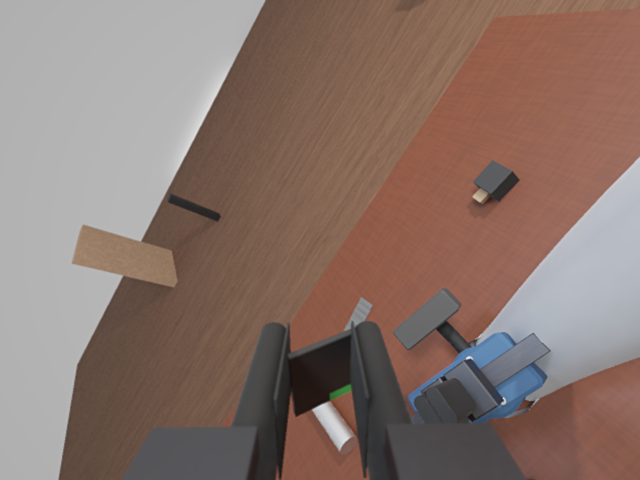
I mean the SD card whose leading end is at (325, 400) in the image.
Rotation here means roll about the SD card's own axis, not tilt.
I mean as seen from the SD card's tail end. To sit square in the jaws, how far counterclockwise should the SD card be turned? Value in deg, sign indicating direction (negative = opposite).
-25
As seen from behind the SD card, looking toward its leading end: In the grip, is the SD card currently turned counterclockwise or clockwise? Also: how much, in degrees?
25 degrees counterclockwise
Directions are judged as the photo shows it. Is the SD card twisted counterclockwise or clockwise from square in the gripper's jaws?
counterclockwise
